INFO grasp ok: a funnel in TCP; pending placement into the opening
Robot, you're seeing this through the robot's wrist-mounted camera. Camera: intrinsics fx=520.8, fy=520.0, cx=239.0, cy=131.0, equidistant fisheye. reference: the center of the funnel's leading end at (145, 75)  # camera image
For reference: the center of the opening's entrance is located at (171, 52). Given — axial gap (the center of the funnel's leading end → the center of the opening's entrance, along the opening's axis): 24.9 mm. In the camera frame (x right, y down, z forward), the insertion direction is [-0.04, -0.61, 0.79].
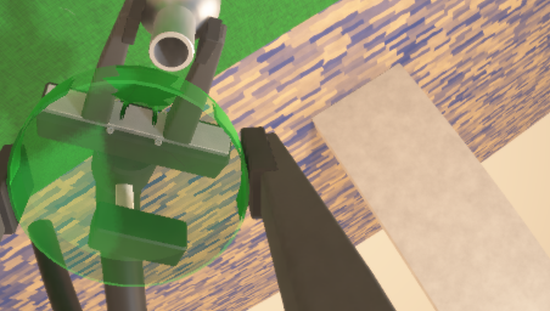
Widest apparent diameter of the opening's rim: 35 px
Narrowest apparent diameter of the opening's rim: 30 px
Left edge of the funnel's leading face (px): (133, 73)
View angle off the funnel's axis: 20 degrees
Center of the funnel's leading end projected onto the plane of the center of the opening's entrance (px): (151, 44)
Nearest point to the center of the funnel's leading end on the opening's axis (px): (166, 83)
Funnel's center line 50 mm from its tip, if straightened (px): (129, 159)

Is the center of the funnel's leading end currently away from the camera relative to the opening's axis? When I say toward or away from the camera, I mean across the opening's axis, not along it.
No

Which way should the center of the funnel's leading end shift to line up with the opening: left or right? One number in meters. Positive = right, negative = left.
0.0087

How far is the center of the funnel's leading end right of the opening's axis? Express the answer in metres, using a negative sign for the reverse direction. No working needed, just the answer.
-0.0087

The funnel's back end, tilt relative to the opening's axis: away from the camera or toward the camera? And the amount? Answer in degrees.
Toward, 12 degrees

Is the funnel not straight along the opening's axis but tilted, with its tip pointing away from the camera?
Yes
